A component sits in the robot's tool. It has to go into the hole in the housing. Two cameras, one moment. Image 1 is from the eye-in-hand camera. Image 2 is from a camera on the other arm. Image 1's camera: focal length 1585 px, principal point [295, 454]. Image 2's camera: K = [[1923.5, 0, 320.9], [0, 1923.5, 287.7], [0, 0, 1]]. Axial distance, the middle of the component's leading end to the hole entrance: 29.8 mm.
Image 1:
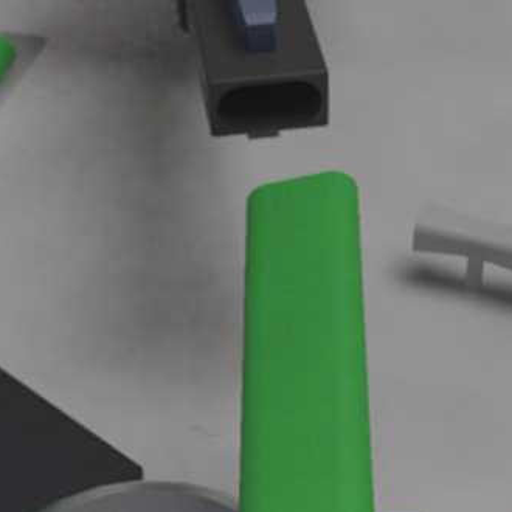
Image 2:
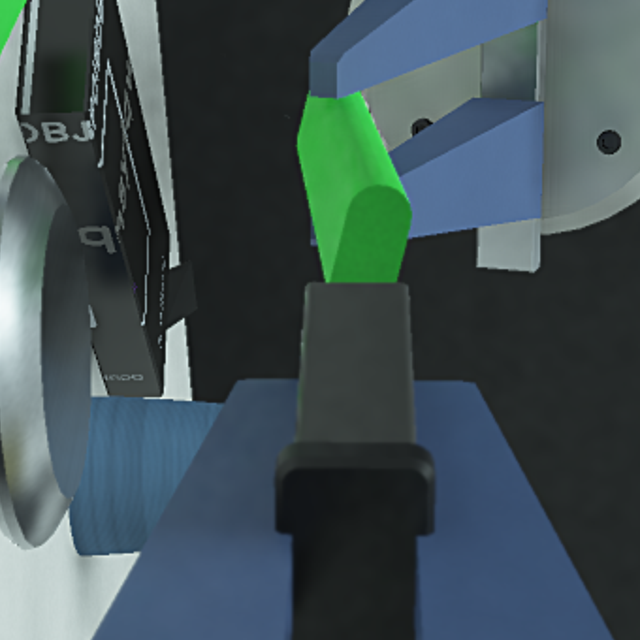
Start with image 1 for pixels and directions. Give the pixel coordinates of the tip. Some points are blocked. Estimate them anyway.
[302, 197]
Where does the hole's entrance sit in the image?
[269, 105]
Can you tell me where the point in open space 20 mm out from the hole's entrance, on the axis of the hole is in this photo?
[287, 171]
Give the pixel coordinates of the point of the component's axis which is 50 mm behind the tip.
[305, 439]
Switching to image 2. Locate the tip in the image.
[370, 253]
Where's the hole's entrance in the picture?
[356, 367]
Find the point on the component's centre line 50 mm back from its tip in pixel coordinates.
[343, 170]
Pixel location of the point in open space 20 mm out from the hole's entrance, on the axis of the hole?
[357, 292]
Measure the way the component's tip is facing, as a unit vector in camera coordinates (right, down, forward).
[0.05, 0.26, -0.96]
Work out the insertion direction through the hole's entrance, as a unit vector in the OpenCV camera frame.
[-0.02, 0.40, -0.92]
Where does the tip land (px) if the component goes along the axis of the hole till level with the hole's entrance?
[370, 360]
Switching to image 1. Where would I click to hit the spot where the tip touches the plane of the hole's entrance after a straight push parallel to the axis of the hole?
[274, 96]
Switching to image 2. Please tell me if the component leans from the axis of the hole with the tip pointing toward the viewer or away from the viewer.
toward
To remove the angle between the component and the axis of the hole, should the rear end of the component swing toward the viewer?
yes
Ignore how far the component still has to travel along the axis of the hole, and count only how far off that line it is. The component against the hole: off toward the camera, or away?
toward the camera
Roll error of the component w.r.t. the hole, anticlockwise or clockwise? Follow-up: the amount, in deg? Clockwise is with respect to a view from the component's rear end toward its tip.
anticlockwise, 14°
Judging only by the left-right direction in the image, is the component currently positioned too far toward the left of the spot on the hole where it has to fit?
No
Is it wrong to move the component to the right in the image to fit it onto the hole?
Yes
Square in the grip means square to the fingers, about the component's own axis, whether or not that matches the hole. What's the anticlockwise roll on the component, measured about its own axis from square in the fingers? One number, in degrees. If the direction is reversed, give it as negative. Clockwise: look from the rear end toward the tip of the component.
14
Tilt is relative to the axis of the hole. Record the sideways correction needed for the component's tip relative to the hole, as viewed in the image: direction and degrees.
Left, 4°
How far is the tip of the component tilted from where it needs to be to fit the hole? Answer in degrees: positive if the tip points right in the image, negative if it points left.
+4°
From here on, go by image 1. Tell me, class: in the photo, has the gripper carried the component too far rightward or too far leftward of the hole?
It has carried it too far rightward.
